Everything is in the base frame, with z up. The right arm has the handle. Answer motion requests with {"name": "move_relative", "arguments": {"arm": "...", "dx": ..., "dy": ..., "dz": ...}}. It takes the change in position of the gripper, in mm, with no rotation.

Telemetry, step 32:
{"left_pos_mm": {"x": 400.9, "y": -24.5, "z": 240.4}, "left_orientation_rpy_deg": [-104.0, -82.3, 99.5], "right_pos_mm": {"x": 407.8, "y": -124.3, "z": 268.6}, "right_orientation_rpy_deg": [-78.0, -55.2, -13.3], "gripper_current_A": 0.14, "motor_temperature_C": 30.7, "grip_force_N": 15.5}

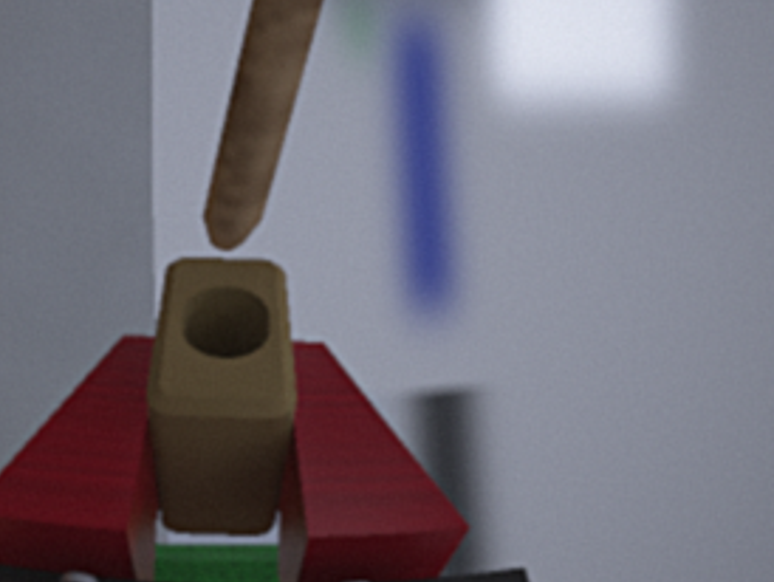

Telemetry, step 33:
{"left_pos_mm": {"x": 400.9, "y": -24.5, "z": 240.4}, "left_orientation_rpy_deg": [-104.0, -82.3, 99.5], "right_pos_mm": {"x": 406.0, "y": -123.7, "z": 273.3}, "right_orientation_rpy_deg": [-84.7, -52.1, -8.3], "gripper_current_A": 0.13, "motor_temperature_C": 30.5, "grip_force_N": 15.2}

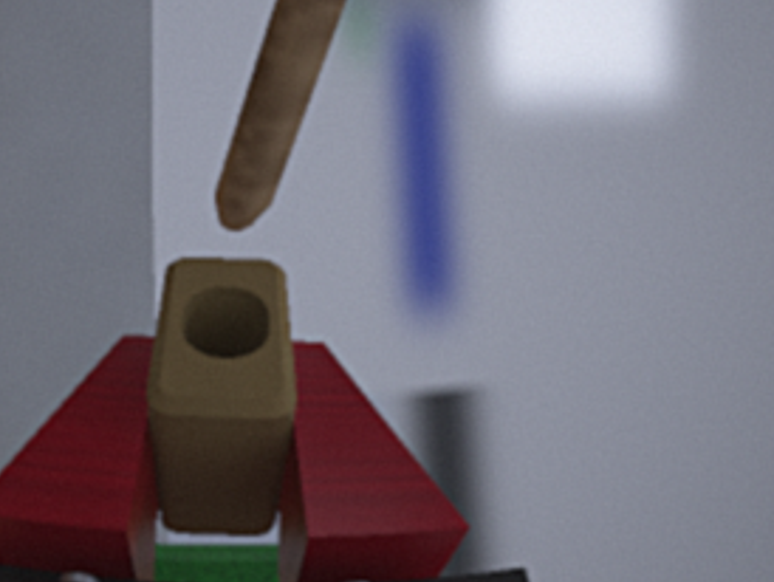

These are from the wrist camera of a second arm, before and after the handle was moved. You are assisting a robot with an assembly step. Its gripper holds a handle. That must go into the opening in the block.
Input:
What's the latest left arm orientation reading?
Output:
[-104.0, -82.3, 99.5]

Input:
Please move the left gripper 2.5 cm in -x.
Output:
{"name": "move_relative", "arguments": {"arm": "left", "dx": -25.0, "dy": 0.0, "dz": 0.0}}
